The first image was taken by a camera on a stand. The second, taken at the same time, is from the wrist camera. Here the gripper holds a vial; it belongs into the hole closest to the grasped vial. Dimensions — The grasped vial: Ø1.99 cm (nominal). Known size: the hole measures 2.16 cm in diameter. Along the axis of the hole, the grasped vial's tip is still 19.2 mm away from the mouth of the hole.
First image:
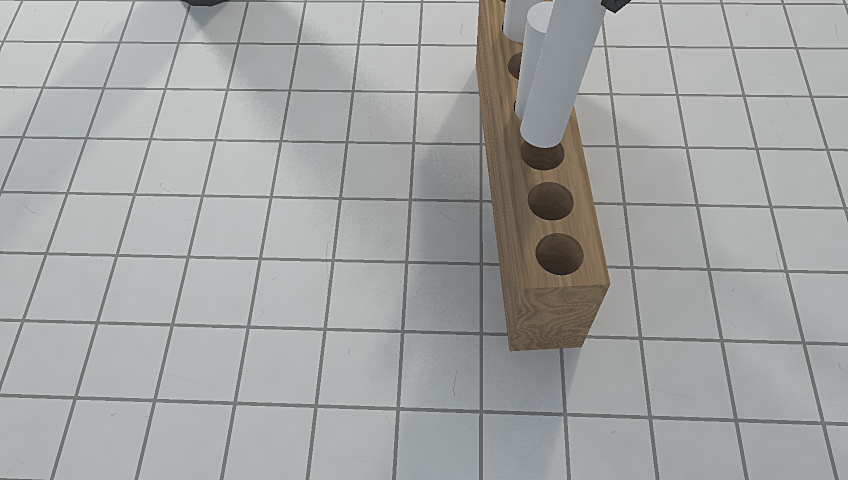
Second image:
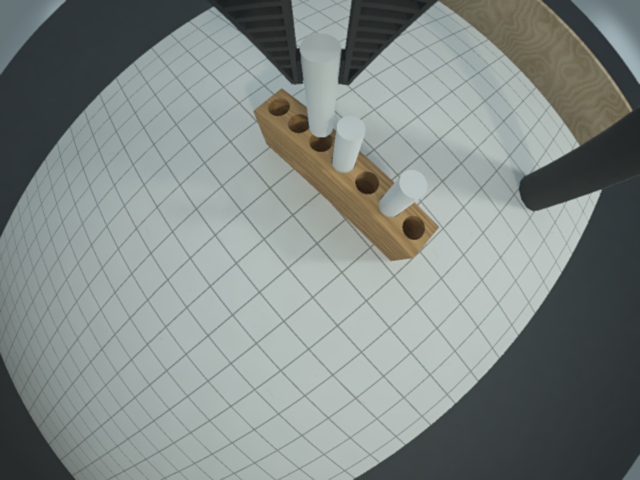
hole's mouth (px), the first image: [542, 152]
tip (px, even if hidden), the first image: [541, 133]
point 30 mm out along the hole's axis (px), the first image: [550, 112]
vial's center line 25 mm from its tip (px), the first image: [553, 93]
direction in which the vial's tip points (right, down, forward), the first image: [-0.07, 0.58, 0.81]
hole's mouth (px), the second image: [320, 141]
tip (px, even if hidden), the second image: [321, 126]
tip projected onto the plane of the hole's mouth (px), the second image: [321, 137]
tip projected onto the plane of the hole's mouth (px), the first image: [536, 157]
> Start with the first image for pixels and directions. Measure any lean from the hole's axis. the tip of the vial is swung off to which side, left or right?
left
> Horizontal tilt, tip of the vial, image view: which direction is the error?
Left
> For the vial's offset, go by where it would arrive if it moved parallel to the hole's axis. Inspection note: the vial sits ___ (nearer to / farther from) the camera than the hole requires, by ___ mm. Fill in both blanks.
Nearer to, 3.9 mm
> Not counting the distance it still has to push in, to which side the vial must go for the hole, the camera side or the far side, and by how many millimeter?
To the far side, 3.9 mm.
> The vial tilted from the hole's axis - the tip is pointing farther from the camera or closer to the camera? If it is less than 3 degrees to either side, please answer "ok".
closer
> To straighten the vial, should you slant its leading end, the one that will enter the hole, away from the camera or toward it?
away
